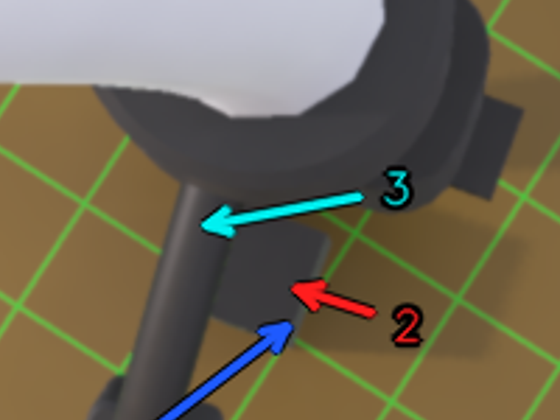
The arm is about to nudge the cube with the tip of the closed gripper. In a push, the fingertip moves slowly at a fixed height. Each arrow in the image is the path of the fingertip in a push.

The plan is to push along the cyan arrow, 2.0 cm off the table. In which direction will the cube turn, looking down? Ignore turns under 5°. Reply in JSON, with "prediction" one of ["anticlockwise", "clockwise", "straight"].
{"prediction": "anticlockwise"}
